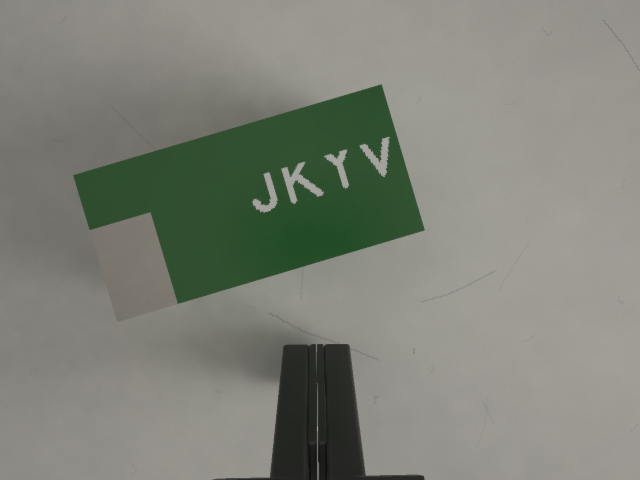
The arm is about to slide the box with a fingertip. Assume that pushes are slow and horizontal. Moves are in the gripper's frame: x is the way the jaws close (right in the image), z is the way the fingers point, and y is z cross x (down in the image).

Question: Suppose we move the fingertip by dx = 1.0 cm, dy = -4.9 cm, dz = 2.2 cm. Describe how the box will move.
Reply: It slides, and turns counterclockwise by about 35° (seen from above).

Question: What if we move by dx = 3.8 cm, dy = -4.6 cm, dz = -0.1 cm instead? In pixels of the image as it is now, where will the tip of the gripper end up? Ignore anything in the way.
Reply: [460, 226]

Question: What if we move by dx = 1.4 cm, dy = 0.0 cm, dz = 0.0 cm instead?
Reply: [361, 365]

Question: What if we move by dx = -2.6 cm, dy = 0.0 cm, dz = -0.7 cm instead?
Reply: [225, 385]
